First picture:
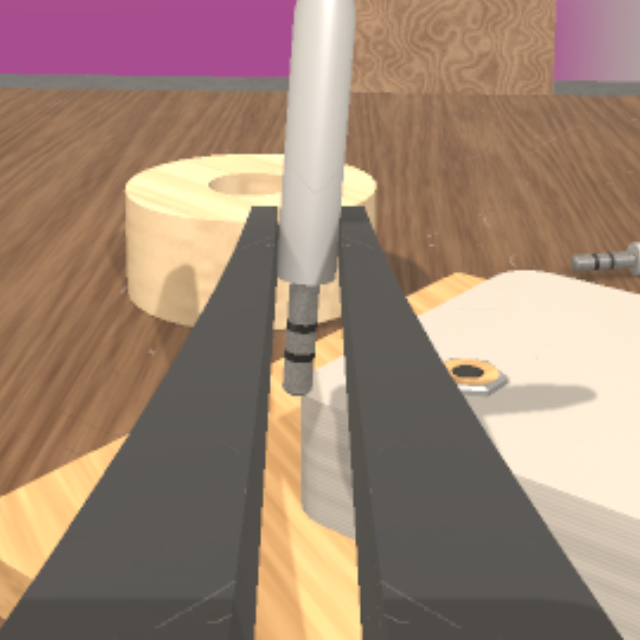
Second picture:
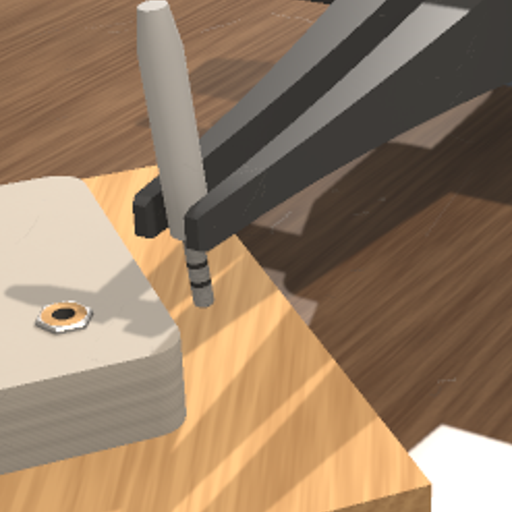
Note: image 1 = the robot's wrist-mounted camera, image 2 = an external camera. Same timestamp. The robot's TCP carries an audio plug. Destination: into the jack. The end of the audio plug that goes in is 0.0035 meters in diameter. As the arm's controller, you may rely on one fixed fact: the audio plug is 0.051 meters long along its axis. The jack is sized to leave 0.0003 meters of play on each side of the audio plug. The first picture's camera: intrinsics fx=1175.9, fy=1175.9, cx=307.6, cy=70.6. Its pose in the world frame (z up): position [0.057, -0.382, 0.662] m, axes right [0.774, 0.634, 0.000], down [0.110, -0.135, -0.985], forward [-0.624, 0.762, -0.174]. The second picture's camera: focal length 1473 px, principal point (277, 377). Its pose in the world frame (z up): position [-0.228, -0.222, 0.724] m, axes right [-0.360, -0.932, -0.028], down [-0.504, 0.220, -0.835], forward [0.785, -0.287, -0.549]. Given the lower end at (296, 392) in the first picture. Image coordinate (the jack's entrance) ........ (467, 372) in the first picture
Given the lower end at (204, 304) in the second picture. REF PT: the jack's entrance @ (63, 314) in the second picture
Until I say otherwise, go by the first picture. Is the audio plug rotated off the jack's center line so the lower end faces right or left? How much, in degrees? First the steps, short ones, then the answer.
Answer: Lower end at (296, 392)
30 mm back along its center line: (315, 140)
If it were straight, that would be at (296, 142)
The difference has a component of 18.0 px right
At about 8.8 px/mm, that's 18.0 / 8.8 = 2.0 mm
Its tail end leans asin(2.0 / 30) = 4° that way, so its lower end points left
Answer: left, 4 degrees

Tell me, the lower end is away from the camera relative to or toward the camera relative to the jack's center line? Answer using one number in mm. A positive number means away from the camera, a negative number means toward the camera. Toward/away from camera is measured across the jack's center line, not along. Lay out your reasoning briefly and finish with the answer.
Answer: The first picture: lower end at (296, 392), jack at (467, 372)
The second picture: lower end at (204, 304), jack at (63, 314)
Let g be the gap along the axis, d the offset away from the first picture's camera, and s the offset to the right in the first picture
s ≈ -20.7 mm
In the first picture it looks -3.4 mm out along the axis: 0.91 g + 0.41 d + 0.03 s = -3.4
In the second picture it looks -1.1 mm out along the axis: 0.86 g - 0.36 d + 0.35 s = -1.1
Solving: g = 2.2 mm, d = -11.7 mm
Answer: -11.7

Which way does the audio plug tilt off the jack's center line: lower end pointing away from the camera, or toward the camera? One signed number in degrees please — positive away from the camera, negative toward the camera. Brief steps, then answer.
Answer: Lower end at (296, 392)
30 mm back along its center line: (315, 140)
If it were straight, that would be at (296, 142)
The difference has a component of 4.1 px away from the camera
At about 2.15 px/mm, that's 4.1 / 2.15 = 1.9 mm
Its tail end leans asin(1.9 / 30) = 4° that way, so its lower end points toward the camera
Answer: -4

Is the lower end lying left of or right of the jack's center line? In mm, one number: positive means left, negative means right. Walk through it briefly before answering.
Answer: Lower end at (296, 392), jack at (467, 372)
Gap along the axis ≈ 2.2 mm
Pushed straight in, it lands at (296, 409)
Its miss has a component of 170.3 px left
Scale that way ≈ 8.23 px/mm
Offset = 170.3 / 8.23 = 20.7 mm
Answer: 20.7
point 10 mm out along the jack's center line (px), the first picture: (469, 296)
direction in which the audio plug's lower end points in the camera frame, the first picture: [-0.07, 0.99, 0.12]
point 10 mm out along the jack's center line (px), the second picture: (57, 261)
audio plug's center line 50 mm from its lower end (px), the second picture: (154, 14)
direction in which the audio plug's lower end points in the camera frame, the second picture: [0.12, 0.82, 0.56]
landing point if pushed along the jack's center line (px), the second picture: (205, 315)

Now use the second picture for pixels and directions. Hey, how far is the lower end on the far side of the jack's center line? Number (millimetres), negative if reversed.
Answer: -4.7

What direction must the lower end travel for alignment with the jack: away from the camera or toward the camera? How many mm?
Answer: away, 4.7 mm
